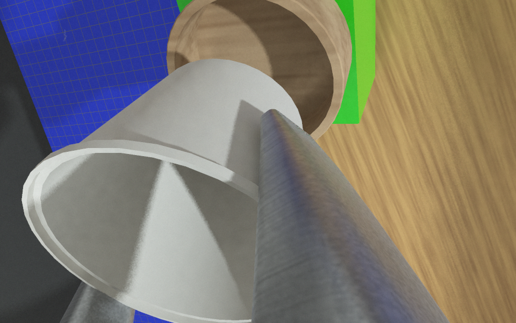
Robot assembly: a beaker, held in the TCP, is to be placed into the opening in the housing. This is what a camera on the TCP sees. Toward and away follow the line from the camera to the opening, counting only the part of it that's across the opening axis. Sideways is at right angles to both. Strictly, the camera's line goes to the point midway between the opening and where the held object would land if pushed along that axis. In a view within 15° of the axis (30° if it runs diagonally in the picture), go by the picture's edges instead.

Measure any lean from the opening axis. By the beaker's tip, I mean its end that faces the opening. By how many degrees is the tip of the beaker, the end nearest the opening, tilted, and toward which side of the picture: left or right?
6° to the left

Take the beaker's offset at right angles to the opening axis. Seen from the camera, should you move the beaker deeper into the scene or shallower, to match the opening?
Shallower

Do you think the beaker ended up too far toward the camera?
No
